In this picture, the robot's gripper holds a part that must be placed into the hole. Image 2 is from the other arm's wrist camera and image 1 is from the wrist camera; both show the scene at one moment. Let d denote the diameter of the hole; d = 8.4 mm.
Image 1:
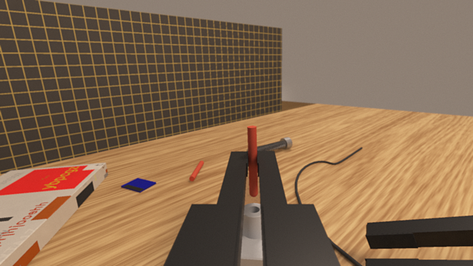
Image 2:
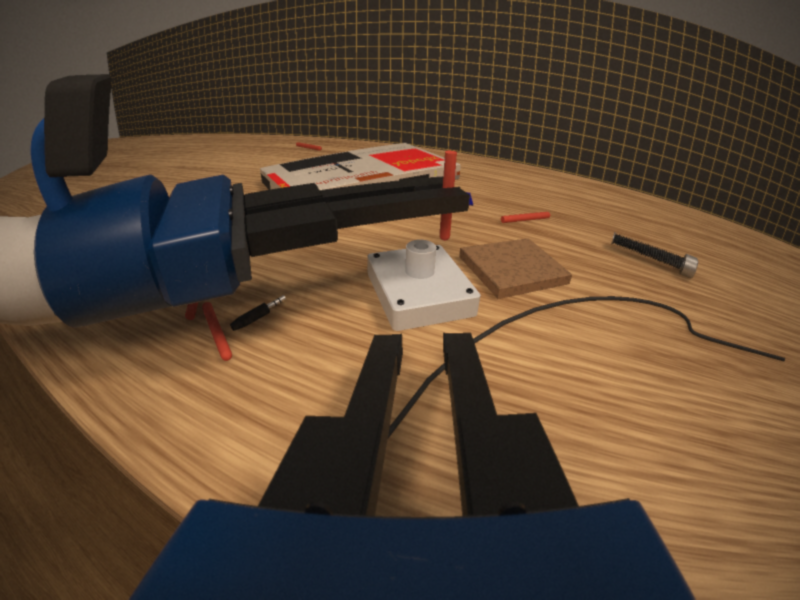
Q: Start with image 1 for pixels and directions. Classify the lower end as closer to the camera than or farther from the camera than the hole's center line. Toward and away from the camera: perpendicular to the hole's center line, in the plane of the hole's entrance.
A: farther
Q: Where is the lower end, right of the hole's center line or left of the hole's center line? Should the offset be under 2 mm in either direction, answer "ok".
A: ok
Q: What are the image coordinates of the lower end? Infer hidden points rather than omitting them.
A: (253, 196)
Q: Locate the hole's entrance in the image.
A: (253, 209)
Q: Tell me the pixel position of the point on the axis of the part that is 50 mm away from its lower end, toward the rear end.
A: (252, 132)
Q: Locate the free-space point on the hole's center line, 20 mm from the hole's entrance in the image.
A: (253, 183)
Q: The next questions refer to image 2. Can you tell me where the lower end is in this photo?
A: (444, 240)
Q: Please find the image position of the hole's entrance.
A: (421, 246)
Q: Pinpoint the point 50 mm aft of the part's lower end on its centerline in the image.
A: (450, 159)
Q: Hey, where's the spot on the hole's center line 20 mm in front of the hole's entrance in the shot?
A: (422, 214)
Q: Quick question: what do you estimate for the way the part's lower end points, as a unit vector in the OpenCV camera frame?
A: [-0.01, 0.81, 0.59]
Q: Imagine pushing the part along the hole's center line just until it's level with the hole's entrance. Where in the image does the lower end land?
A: (444, 242)
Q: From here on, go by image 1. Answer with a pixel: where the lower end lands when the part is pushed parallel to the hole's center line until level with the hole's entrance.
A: (253, 198)
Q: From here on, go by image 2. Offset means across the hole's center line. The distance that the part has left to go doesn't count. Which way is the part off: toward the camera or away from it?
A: Away from the camera, 6.7 mm.
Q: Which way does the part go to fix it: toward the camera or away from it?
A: Toward the camera, 6.7 mm.
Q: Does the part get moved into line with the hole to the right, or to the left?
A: left
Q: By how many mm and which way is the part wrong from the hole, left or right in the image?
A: 13.4 mm right
